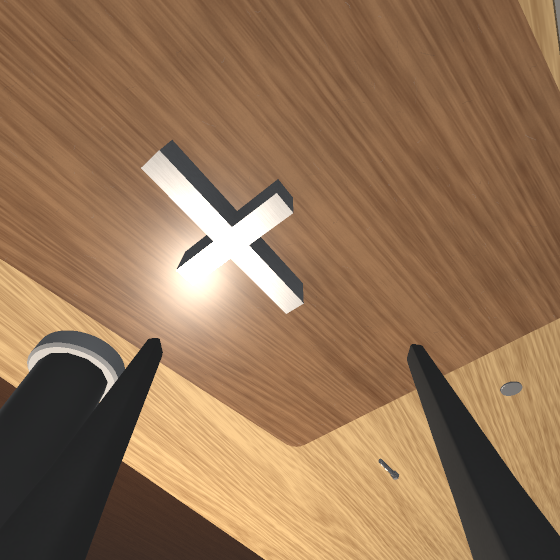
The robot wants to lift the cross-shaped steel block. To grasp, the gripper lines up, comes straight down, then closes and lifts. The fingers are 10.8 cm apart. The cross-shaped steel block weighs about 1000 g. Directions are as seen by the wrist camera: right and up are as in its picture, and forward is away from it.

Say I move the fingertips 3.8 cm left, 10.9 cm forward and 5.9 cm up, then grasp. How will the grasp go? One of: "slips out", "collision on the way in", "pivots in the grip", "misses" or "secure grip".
secure grip

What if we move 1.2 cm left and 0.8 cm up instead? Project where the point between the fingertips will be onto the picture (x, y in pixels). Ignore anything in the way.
[256, 331]

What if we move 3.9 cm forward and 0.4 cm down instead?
[283, 342]

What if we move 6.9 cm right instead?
[443, 348]
